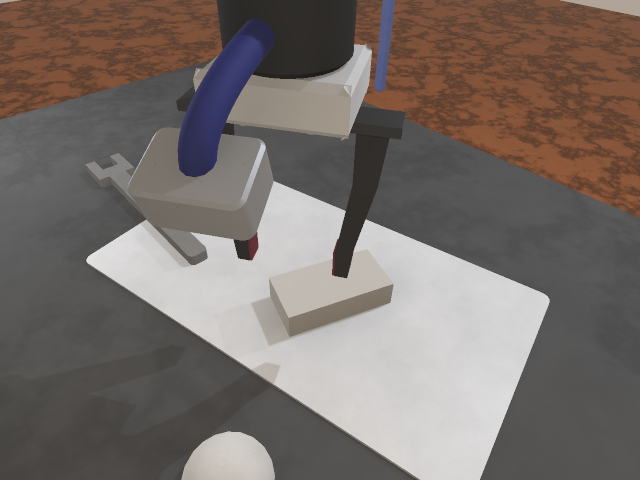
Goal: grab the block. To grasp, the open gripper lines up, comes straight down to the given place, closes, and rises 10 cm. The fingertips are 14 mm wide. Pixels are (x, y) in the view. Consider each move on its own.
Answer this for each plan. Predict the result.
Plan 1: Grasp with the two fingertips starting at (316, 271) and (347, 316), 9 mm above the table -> It's held firmly, and lifts cleanly.
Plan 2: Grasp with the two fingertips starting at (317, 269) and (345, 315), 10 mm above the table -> It's held firmly, and lifts cleanly.
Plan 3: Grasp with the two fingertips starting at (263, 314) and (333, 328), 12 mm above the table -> It slips out as the fingers close.
